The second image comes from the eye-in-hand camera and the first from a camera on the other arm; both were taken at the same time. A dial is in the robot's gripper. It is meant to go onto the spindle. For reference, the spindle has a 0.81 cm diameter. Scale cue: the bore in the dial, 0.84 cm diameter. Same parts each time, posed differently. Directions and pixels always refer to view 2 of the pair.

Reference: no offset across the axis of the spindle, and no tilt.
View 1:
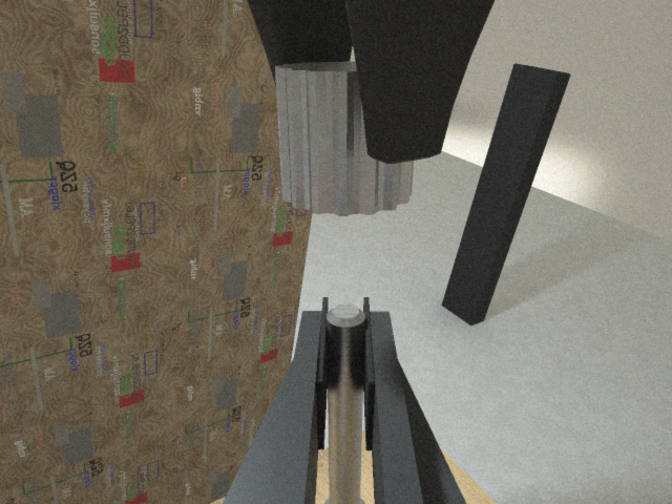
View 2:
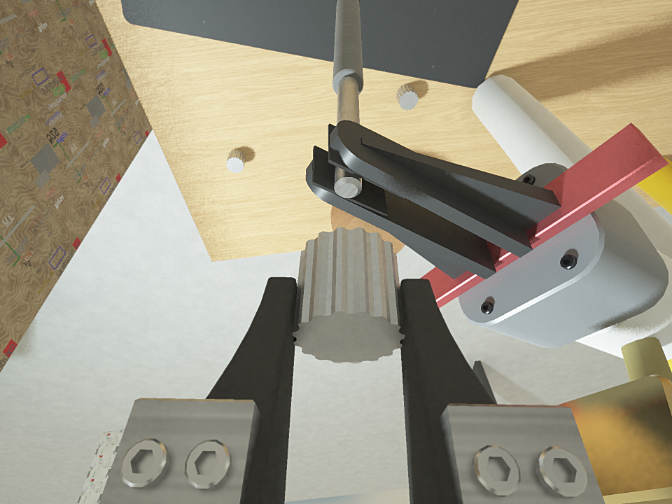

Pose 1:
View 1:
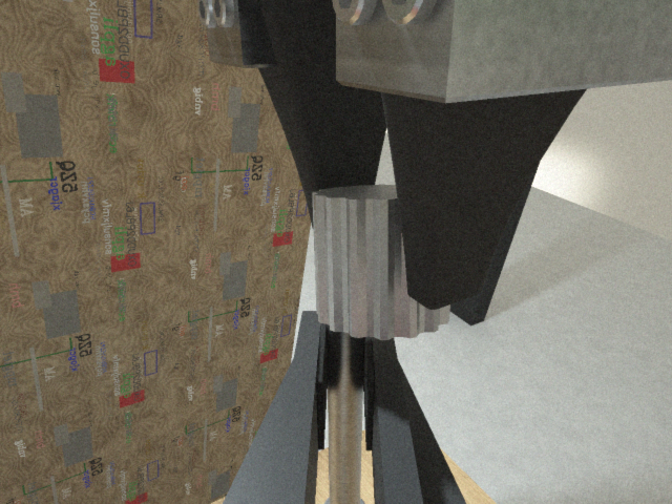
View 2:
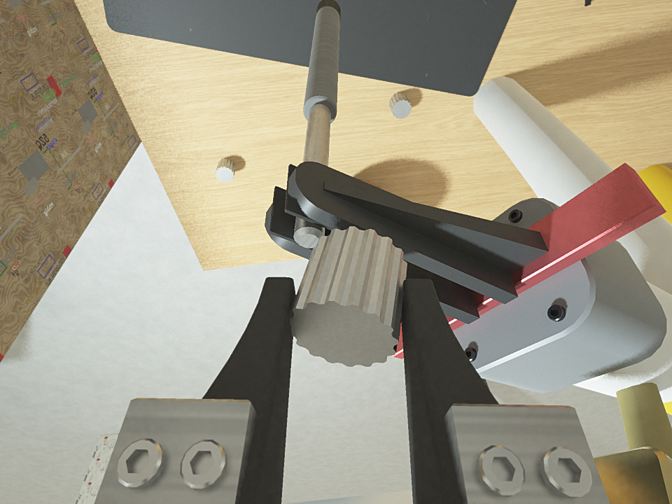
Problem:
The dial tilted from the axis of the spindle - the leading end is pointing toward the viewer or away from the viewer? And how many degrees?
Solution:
5° away
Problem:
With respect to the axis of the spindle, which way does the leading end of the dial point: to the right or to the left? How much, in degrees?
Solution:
11° right

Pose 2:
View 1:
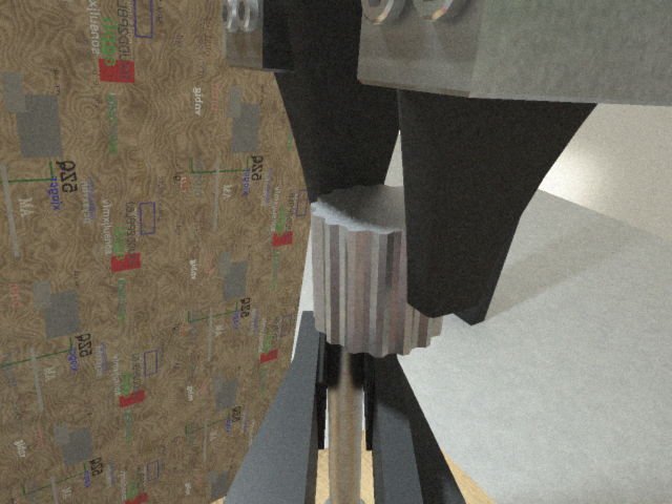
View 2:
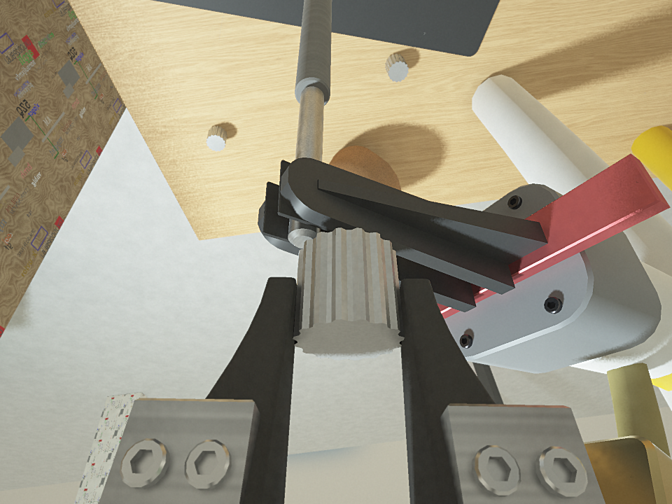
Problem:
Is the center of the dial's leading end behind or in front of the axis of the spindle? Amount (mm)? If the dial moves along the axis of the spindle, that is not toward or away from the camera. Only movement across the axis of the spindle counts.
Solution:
0.6 mm in front
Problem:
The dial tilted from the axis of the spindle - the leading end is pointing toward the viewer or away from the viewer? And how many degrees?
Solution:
0°
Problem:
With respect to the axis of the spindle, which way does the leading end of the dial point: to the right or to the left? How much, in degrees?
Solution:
0°

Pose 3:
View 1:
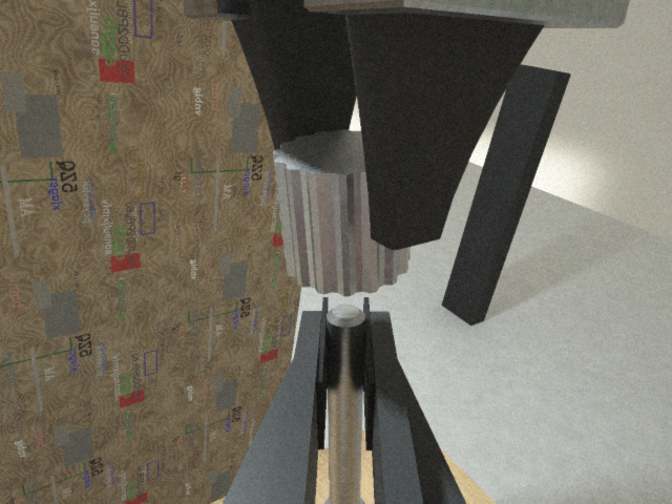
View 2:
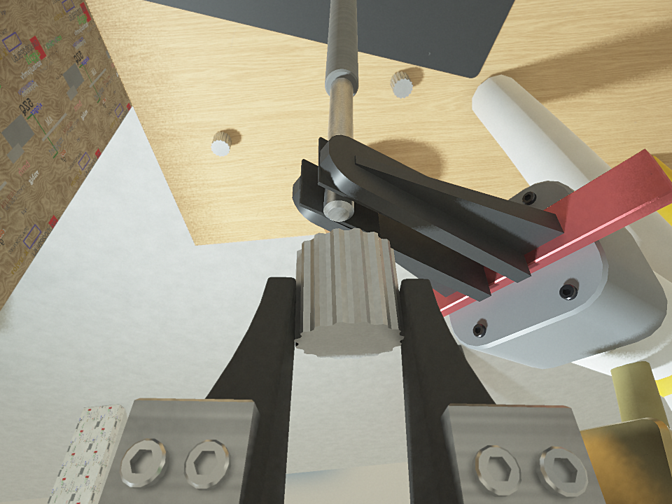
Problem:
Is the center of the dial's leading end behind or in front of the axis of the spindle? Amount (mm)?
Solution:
0.9 mm behind
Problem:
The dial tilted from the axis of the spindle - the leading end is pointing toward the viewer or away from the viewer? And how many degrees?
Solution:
5° toward
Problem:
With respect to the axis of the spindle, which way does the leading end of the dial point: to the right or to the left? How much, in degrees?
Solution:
3° left

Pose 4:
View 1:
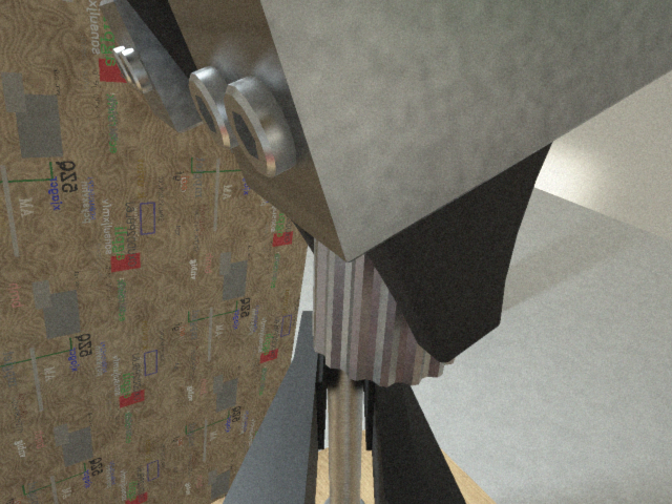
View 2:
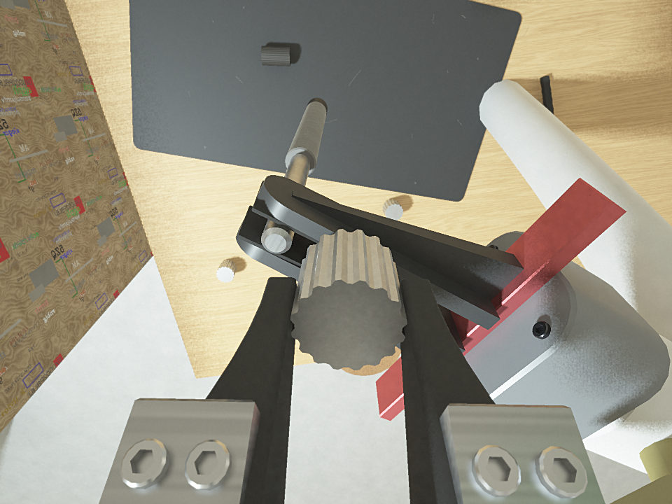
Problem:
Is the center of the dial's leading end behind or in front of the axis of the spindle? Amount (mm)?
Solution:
1.0 mm behind
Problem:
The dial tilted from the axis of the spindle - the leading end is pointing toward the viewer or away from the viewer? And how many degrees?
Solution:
3° away
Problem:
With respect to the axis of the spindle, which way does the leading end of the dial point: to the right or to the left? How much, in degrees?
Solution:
1° right

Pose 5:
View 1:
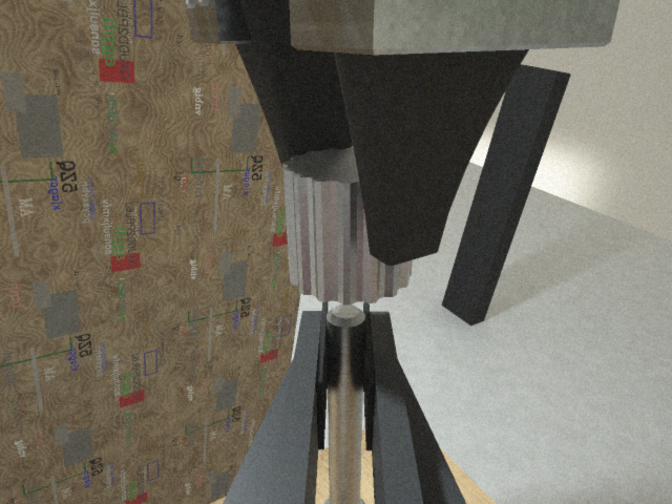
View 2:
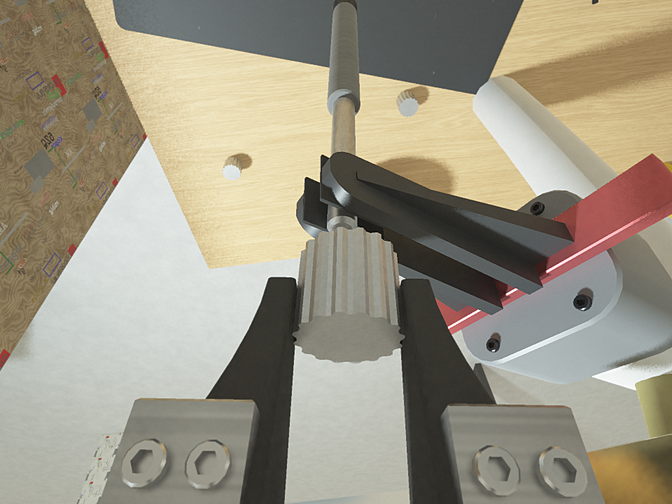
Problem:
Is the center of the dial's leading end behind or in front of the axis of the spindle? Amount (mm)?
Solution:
0.2 mm behind
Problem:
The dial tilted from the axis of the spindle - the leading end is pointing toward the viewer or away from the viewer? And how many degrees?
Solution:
0°
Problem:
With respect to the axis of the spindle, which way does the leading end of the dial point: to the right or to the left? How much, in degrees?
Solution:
0°
